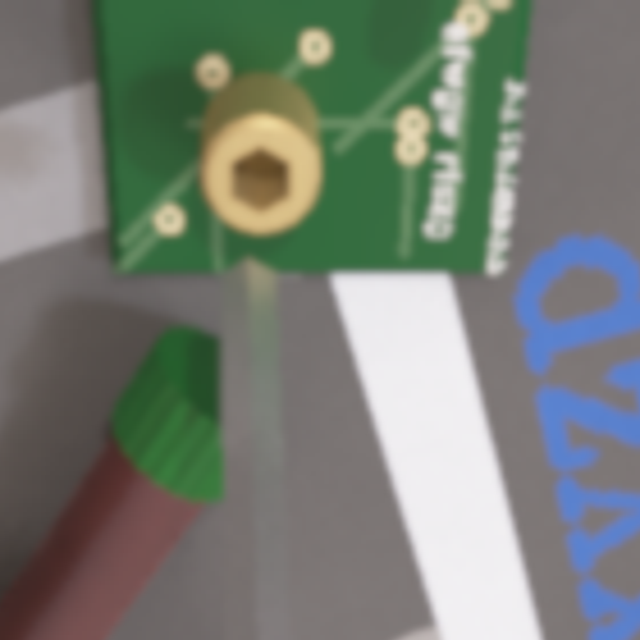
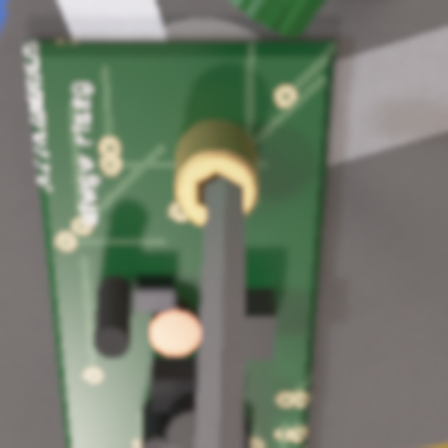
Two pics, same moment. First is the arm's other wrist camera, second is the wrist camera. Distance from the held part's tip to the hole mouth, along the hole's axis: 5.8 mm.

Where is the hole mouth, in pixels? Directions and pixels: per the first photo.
(260, 180)

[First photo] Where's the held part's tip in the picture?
(248, 285)

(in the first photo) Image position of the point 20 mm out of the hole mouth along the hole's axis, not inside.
(258, 378)

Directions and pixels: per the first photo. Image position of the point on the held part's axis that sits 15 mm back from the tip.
(252, 440)

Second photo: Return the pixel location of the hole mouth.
(216, 193)

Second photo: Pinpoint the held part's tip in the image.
(225, 195)

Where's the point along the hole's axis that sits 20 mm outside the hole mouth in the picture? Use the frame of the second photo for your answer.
(217, 334)

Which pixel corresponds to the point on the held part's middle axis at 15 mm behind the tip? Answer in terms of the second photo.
(222, 304)

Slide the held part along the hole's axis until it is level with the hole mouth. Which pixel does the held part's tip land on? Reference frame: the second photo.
(224, 157)

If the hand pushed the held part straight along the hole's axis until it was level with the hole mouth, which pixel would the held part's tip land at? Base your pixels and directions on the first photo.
(249, 232)

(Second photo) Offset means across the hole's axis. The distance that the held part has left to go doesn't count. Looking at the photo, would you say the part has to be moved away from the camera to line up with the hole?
Yes

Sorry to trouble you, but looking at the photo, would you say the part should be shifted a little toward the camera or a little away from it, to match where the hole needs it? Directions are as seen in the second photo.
away

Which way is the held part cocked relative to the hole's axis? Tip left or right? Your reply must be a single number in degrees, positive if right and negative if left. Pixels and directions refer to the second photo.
1

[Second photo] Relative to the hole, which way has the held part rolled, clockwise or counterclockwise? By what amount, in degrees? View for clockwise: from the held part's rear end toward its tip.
0 deg

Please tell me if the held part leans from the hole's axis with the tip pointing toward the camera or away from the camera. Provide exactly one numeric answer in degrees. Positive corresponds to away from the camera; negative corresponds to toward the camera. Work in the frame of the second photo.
0

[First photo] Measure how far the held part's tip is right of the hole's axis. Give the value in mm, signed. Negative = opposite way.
-1

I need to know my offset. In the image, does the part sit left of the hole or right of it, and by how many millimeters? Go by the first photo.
Left of it, 1 mm
